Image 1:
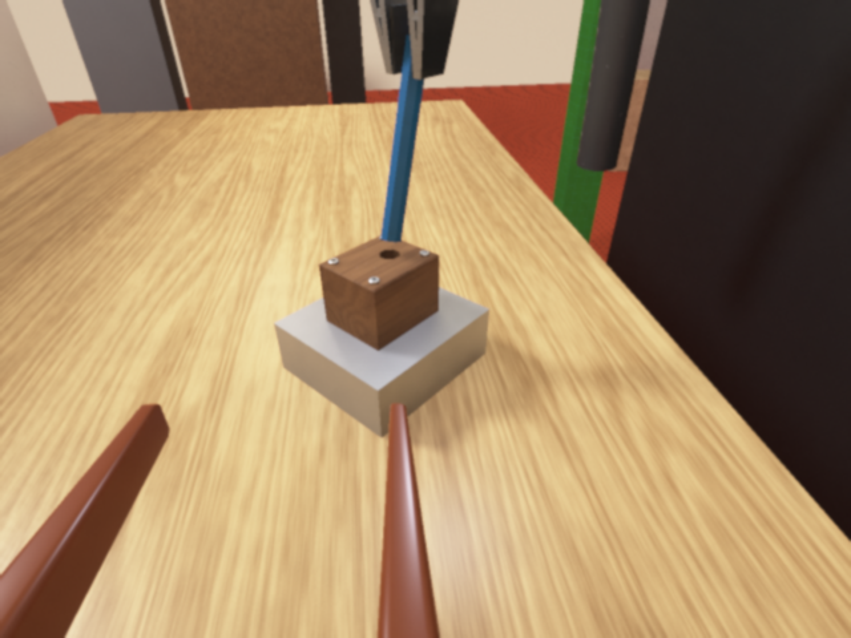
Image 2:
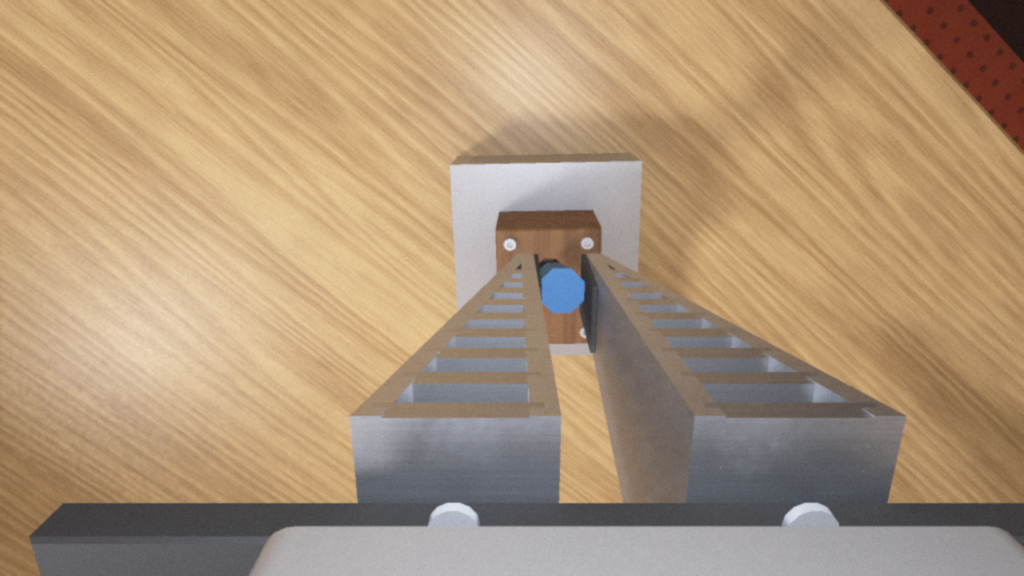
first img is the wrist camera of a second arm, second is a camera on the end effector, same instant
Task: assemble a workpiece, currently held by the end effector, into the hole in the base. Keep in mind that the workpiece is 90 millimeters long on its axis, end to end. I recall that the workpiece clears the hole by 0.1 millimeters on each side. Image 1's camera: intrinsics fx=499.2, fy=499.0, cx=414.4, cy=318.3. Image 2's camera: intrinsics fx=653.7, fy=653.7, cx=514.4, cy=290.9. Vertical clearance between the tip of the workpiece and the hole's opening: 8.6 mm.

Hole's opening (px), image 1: [389, 254]
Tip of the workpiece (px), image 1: [391, 239]
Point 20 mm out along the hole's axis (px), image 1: [387, 218]
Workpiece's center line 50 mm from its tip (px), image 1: [405, 135]
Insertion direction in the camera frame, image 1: [0.01, 0.82, 0.57]
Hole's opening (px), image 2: [549, 271]
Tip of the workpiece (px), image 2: [552, 276]
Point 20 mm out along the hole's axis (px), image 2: [551, 287]
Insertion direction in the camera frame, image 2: [0.02, -0.31, 0.95]
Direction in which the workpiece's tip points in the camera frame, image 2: [0.03, -0.06, 1.00]
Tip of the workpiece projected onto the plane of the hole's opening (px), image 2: [551, 270]
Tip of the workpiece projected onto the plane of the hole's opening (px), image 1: [391, 254]
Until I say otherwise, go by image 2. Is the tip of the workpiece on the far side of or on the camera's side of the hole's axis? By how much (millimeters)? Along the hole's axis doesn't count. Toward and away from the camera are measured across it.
Camera's side, 0.6 mm
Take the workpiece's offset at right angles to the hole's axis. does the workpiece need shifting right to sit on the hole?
no
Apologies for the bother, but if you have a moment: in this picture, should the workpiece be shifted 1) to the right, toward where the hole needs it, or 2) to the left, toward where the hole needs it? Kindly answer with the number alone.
2
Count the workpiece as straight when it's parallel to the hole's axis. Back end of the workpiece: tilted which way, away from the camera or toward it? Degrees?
Toward the camera, 15°
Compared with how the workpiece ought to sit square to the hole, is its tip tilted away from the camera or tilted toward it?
Away from the camera
